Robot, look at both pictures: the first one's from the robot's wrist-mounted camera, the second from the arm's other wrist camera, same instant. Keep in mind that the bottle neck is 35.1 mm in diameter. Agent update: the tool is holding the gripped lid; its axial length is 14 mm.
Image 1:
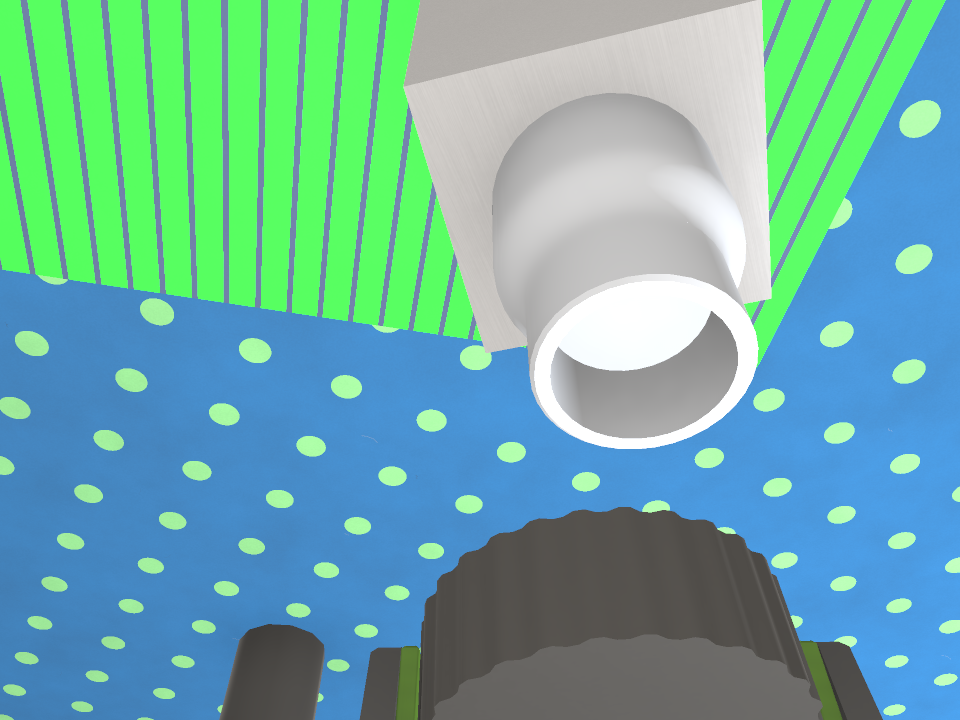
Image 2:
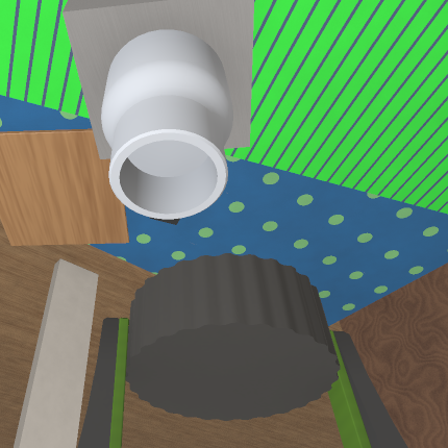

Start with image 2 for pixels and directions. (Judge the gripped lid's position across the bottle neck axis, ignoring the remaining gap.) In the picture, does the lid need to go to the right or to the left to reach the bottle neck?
It needs to go to the left.
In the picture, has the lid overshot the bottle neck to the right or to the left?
It has overshot to the right.
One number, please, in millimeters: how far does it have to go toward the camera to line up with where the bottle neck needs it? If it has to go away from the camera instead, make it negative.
+1 mm
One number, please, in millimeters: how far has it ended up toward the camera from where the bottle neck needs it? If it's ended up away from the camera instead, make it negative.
-1 mm
